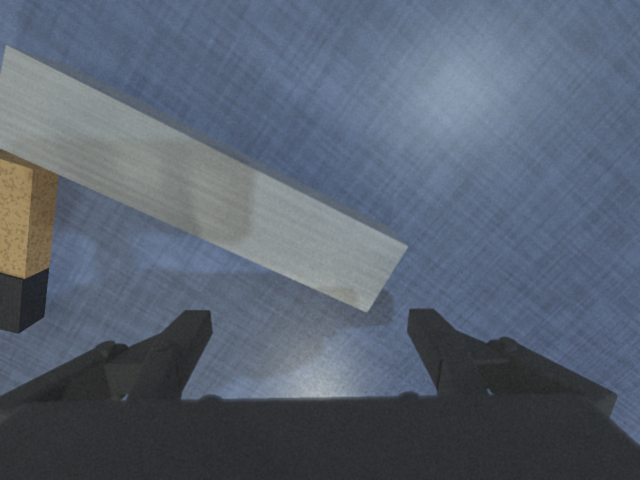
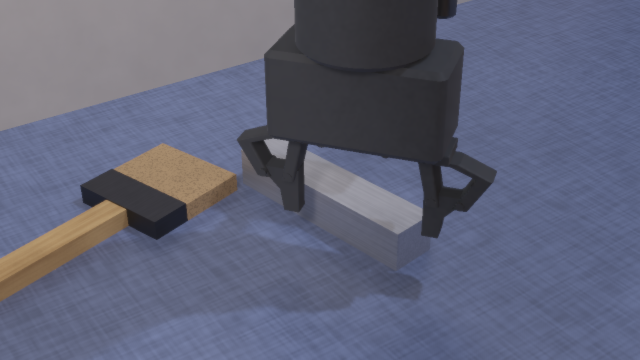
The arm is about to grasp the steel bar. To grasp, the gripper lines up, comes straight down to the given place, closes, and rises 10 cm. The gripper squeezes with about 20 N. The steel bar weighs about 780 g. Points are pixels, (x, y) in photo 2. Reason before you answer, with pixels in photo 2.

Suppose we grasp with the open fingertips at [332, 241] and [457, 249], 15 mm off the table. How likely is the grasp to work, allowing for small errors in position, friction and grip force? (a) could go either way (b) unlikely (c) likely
Way in: clear.
The fingers overlap it by 10 mm from their tips.
They meet a corner or a slope.
That's too steep for friction to hold.
Answer: b
